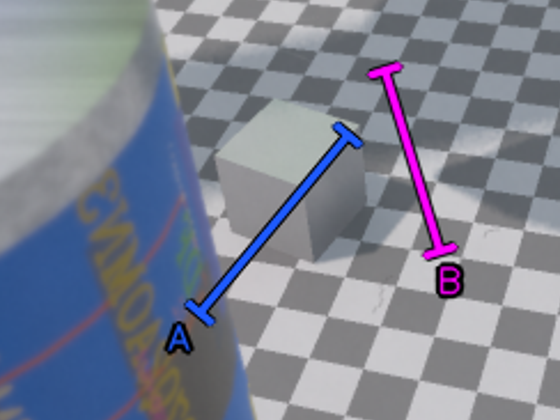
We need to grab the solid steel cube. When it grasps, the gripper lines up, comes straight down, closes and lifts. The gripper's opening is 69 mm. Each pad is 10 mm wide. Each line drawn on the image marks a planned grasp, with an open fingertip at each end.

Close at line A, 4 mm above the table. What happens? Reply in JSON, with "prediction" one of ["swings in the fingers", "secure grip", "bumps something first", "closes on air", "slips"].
{"prediction": "secure grip"}
